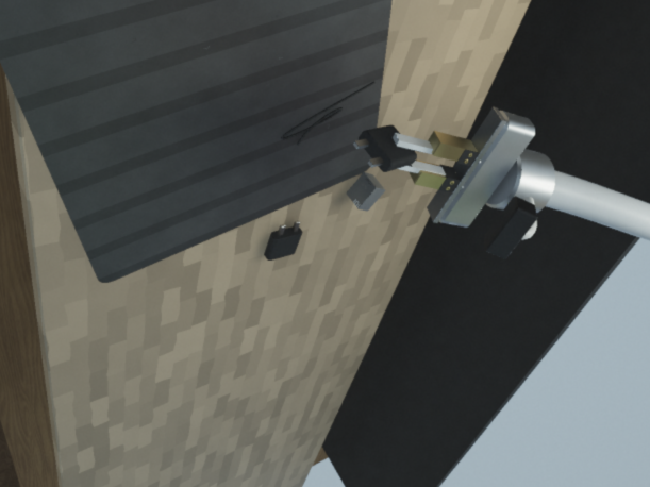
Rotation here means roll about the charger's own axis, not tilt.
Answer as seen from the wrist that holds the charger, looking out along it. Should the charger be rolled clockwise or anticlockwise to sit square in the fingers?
clockwise
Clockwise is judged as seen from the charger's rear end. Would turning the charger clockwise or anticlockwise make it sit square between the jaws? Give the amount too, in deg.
9° clockwise
